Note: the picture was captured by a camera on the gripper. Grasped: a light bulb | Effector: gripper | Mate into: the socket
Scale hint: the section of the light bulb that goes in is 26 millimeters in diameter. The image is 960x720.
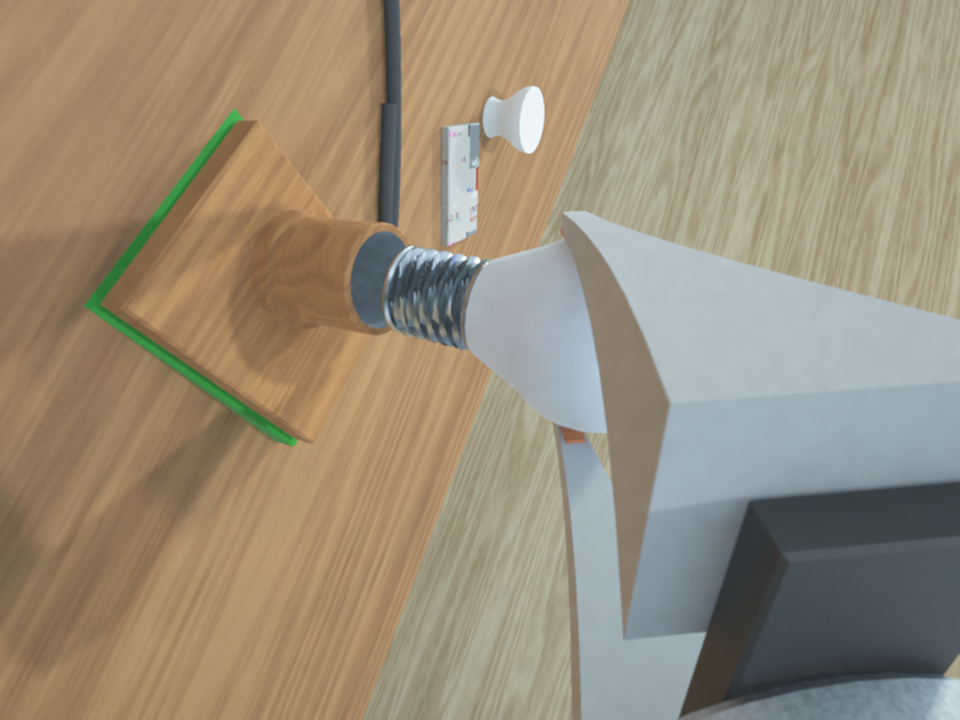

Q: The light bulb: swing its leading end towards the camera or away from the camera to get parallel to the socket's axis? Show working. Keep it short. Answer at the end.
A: If it were straight, the light bulb would be seen about 54° from end-on
It's seen about 59° from end-on
Its back end leans 59 - 54 = 5° away from the camera, so its leading end points towards the camera
Answer: away
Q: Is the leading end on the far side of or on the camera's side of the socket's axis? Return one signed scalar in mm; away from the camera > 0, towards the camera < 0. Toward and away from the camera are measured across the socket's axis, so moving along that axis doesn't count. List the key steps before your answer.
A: Leading end at (405, 289), socket at (383, 280)
Gap along the axis ≈ 5.4 mm
Pushed straight in, it lands at (390, 287)
Its miss has a component of 7.5 px away from the camera
Scale that way ≈ 2.2 px/mm
Offset = 7.5 / 2.2 = 3.4 mm
Answer: 3.4
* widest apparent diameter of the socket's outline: 97 px
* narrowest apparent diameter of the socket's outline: 61 px
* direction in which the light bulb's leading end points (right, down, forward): [-0.90, -0.24, 0.38]
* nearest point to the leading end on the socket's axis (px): (398, 282)
